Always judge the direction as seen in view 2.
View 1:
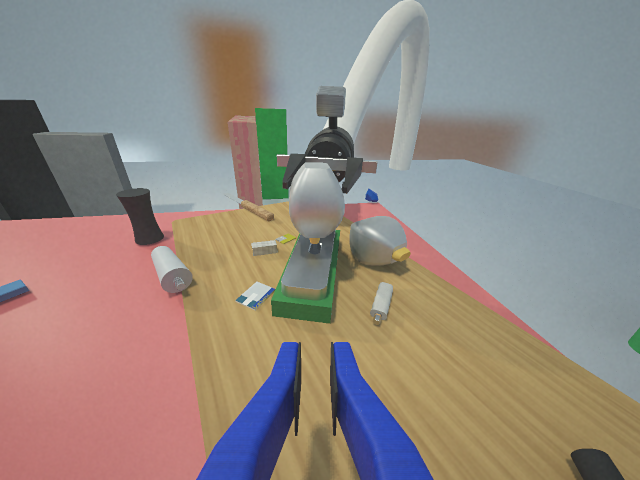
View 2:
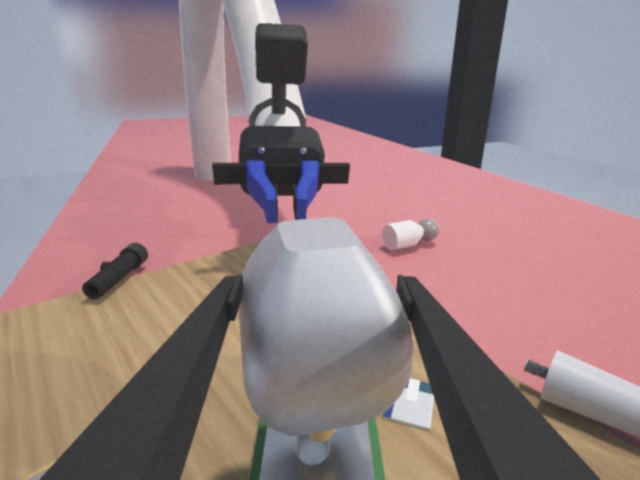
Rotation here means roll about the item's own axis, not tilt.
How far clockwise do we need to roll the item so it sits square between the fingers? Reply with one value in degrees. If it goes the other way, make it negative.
+12
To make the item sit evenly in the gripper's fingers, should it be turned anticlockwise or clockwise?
clockwise
